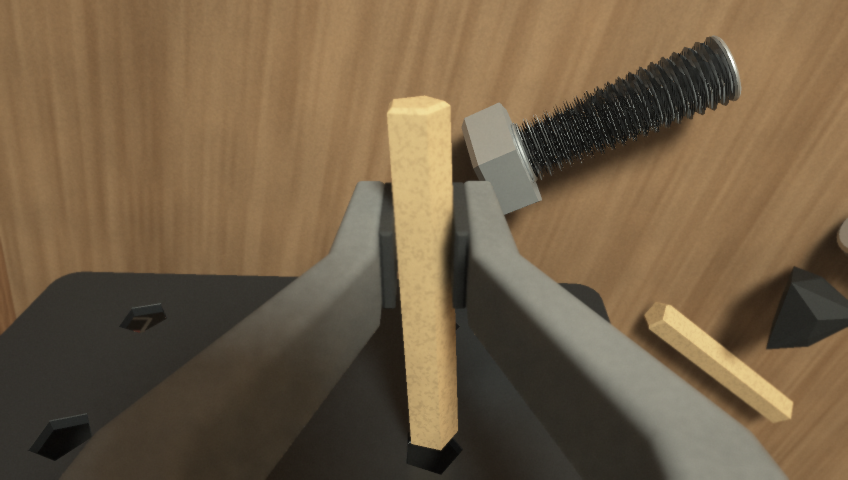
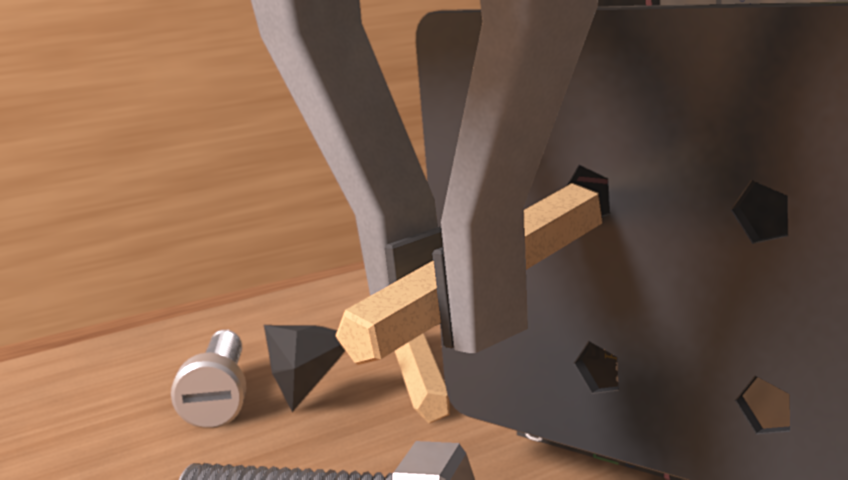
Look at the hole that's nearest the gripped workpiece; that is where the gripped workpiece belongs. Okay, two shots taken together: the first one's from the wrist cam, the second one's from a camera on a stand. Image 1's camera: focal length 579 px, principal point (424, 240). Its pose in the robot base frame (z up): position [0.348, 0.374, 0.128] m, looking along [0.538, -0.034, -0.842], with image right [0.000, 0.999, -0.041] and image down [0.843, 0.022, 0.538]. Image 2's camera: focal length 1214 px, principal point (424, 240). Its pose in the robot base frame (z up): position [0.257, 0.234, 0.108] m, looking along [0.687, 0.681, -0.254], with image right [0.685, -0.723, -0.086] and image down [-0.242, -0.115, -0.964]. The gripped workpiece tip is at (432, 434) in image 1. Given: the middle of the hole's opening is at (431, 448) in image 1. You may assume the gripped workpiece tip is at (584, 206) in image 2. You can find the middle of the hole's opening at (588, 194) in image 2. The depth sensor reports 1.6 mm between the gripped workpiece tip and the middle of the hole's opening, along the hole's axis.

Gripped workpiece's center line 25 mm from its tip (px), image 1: (427, 330)
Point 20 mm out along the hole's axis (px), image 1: (432, 375)
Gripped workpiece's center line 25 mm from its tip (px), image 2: (508, 251)
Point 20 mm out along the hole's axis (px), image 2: (523, 217)
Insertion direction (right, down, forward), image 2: [0.68, -0.24, 0.69]
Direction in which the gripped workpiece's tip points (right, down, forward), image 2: [0.64, -0.34, 0.69]
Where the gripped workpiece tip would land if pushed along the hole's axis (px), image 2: (588, 204)
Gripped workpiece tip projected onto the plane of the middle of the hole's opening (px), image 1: (432, 439)
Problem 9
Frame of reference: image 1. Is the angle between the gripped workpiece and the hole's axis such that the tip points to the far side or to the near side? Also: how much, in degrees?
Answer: 6° to the near side
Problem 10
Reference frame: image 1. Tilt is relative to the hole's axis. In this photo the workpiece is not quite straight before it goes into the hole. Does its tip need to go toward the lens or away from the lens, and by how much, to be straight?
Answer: Away from the lens, 6°
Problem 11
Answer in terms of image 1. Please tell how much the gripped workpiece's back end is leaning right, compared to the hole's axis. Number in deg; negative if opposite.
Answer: -3
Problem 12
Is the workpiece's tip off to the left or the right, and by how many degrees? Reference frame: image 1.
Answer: The right, 3°
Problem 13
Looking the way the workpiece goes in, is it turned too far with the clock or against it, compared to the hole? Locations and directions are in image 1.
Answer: Against it
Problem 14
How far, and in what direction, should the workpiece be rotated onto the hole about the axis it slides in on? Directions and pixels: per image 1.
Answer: 2 degrees clockwise
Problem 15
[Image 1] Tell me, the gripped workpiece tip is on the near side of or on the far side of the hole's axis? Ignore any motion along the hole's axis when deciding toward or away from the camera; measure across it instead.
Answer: Far side
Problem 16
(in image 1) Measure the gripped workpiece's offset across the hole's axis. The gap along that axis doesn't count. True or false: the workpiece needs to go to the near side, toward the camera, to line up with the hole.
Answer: True
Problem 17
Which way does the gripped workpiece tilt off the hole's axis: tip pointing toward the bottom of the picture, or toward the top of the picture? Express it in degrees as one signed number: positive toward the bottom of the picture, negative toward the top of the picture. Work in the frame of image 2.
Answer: -6
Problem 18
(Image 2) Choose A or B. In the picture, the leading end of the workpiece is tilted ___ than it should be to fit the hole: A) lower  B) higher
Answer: B
